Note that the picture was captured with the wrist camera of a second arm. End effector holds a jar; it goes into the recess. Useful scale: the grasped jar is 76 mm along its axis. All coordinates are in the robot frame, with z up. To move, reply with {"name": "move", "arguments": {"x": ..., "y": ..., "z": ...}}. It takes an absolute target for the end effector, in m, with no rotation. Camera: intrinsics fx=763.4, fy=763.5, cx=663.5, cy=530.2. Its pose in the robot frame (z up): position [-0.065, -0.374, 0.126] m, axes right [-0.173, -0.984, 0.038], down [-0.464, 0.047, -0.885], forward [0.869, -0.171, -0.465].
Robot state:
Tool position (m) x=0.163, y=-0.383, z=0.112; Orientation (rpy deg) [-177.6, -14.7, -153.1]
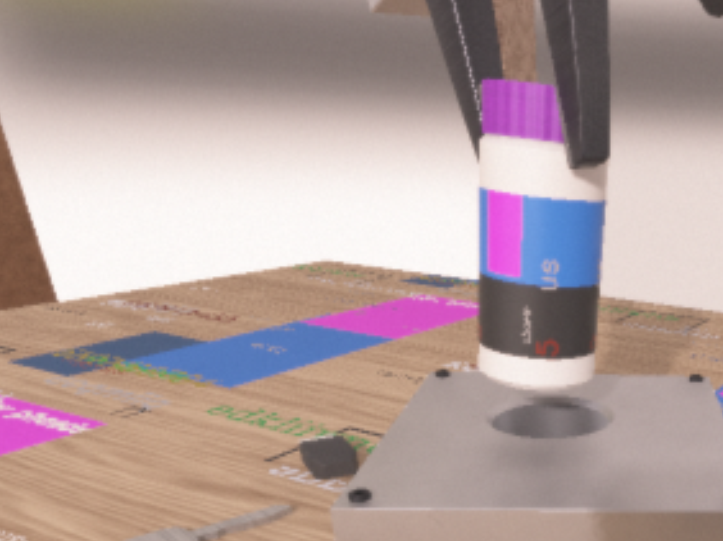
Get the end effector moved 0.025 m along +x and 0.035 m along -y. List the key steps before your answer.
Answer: Now at x=0.163, y=-0.383, z=0.112
Move by x=0.025, y=-0.035, z=0.000
x: 0.163 + 0.025 = 0.188
y: -0.383 - 0.035 = -0.418
z: 0.112 + 0.000 = 0.112
Answer: {"name": "move", "arguments": {"x": 0.188, "y": -0.418, "z": 0.112}}
